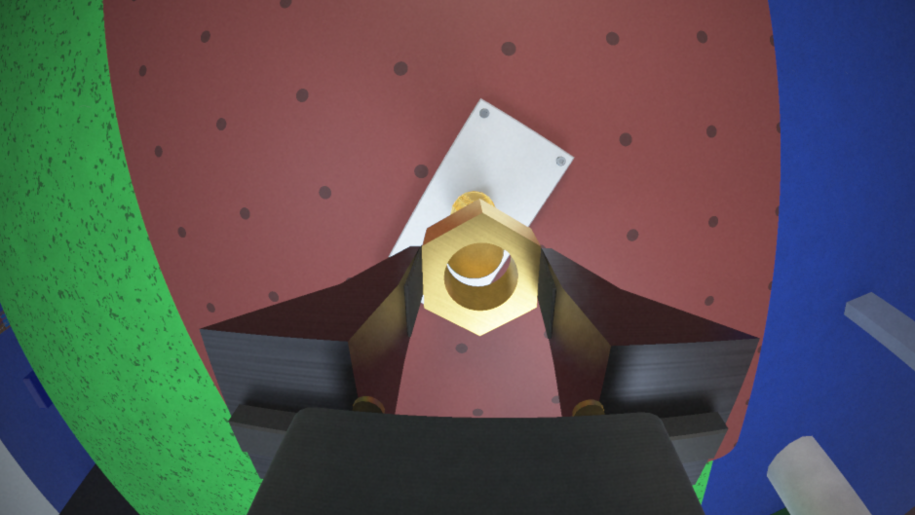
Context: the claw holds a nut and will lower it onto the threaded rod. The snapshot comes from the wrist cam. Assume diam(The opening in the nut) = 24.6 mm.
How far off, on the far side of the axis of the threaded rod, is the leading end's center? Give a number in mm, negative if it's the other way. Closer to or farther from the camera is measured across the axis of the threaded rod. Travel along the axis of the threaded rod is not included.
0
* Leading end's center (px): [478, 256]
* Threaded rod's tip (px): [474, 252]
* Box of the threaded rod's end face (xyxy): [446, 225, 502, 278]
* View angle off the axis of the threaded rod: 20°
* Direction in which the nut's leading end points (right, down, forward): [-0.07, -0.37, 0.93]
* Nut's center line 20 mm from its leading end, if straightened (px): [479, 277]
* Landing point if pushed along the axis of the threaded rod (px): [478, 252]
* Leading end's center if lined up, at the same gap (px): [474, 256]
